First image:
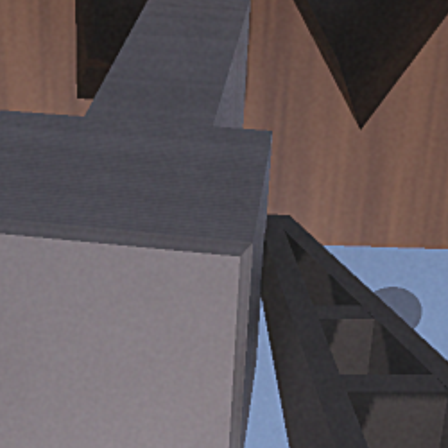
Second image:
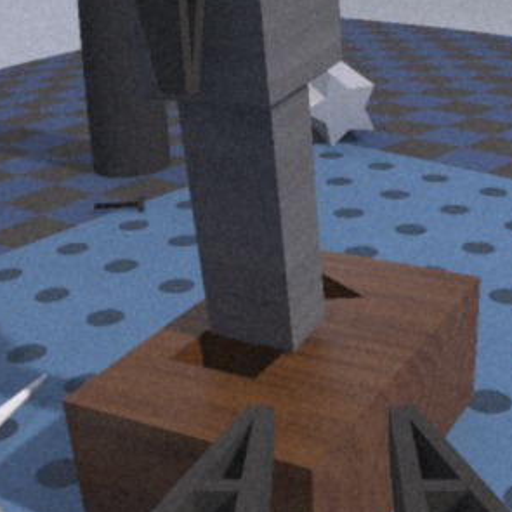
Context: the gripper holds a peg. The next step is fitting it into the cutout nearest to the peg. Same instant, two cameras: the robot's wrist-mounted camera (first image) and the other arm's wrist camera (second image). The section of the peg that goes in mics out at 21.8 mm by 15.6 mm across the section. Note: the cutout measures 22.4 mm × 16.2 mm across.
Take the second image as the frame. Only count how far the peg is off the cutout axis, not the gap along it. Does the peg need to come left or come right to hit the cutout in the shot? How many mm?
Left, 9 mm
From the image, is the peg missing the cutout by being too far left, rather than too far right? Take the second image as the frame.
No
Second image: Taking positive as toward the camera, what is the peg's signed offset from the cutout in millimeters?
-9 mm
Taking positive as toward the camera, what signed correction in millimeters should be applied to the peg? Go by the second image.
+9 mm
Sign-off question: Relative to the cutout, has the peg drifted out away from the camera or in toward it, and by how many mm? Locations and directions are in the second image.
Out away from the camera, 9 mm
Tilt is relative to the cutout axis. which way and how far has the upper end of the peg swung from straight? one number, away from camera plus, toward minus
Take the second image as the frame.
-7°
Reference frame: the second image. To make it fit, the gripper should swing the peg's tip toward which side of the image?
Left
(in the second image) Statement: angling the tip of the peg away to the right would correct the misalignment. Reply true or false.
false
